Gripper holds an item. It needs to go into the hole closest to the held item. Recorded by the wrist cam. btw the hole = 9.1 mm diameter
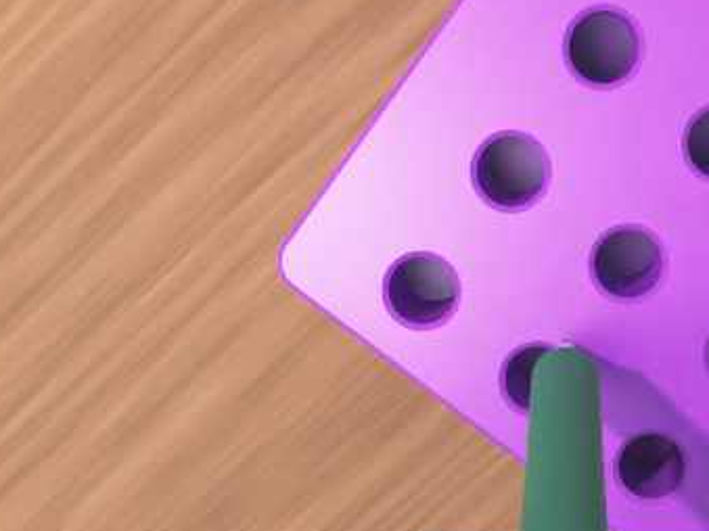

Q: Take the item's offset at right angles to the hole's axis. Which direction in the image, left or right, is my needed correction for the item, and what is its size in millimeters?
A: Left, 3.7 mm
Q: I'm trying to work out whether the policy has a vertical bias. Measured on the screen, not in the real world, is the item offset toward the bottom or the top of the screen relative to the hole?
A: Top
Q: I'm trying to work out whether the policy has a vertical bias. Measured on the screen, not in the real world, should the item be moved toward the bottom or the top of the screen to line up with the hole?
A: Bottom
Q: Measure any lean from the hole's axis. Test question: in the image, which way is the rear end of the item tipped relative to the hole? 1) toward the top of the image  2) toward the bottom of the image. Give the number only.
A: 2
